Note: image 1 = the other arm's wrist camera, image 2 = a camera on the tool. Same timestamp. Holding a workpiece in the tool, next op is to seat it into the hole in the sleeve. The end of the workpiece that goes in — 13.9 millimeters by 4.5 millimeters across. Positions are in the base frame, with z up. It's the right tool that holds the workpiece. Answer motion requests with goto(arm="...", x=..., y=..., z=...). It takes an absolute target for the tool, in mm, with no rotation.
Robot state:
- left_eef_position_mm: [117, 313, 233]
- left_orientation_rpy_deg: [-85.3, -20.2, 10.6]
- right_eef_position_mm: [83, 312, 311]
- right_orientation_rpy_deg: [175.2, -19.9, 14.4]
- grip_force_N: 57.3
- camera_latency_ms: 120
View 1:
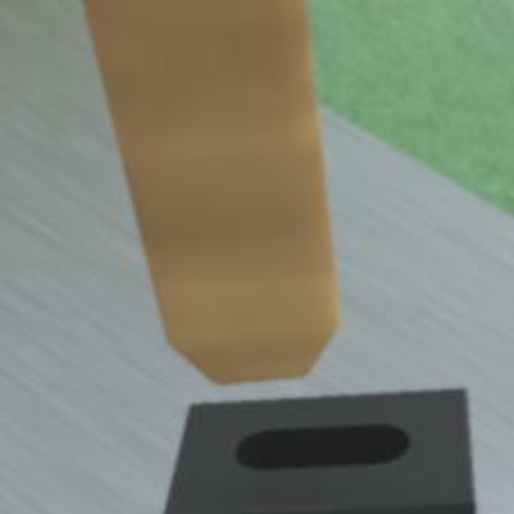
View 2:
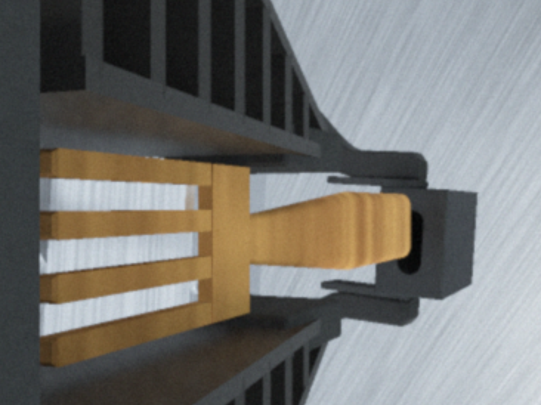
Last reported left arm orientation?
[-85.3, -20.2, 10.6]
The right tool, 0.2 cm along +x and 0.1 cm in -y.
goto(arm="right", x=85, y=311, z=311)
